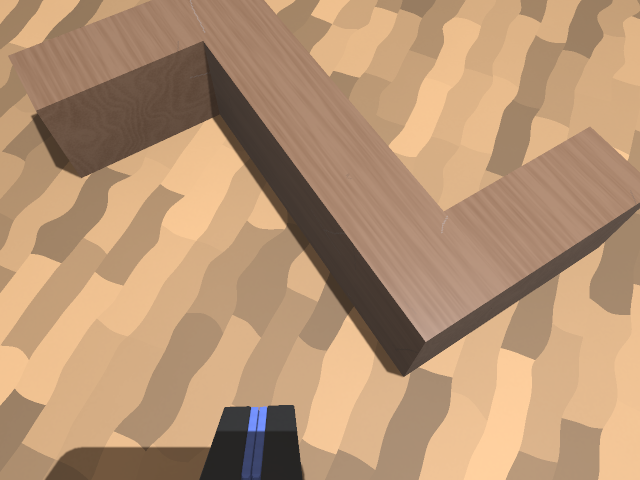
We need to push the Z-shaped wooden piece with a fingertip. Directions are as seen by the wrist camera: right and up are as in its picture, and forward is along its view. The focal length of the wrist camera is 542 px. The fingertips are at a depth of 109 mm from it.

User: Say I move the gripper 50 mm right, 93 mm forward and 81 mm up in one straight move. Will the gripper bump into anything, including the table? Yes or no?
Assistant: Yes

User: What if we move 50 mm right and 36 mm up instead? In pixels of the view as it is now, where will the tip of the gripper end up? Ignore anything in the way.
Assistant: (508, 258)
